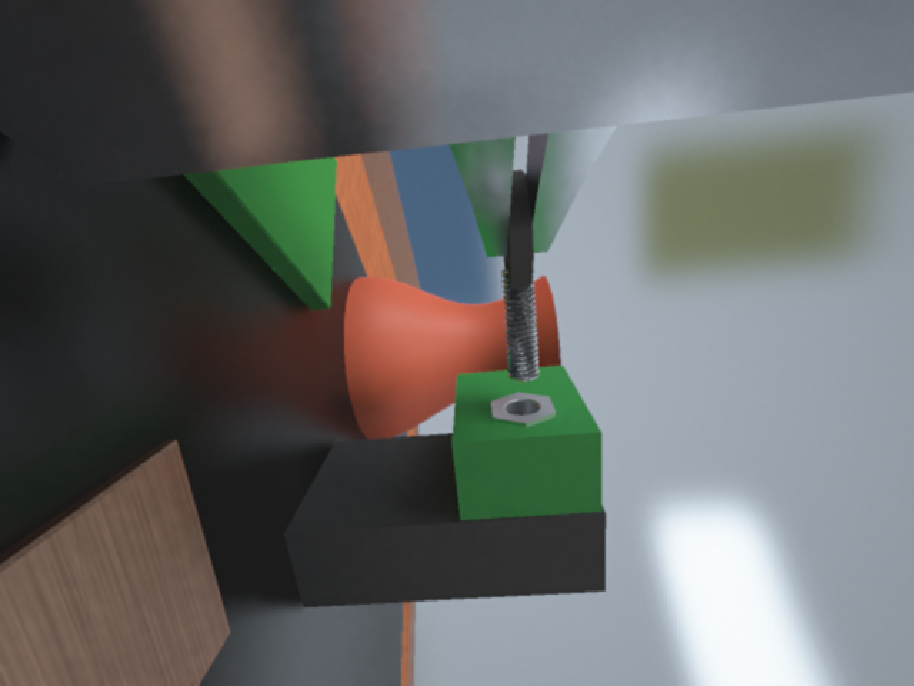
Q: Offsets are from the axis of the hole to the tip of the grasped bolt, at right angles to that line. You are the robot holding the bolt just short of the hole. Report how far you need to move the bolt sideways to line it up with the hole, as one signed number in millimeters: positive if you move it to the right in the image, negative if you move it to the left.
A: -1.1 mm
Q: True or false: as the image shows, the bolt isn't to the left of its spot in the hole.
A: True
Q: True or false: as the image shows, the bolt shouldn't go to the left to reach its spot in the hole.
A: False
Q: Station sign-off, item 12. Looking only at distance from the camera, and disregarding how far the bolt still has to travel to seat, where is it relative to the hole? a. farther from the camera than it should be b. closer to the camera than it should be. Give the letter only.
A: a
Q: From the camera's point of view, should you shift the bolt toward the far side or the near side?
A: The near side
